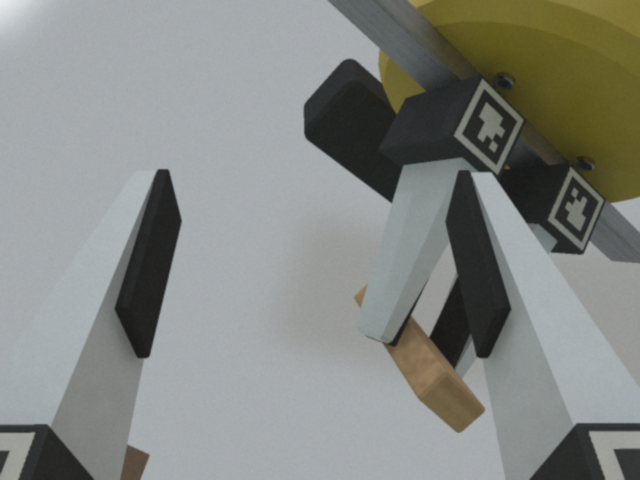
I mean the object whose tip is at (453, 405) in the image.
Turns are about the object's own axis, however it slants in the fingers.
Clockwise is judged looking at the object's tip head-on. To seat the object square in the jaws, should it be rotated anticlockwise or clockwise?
Anticlockwise
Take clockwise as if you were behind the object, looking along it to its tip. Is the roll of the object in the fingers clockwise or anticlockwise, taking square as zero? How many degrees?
10 degrees anticlockwise
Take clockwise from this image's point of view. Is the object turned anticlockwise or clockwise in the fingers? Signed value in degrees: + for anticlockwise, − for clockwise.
-10
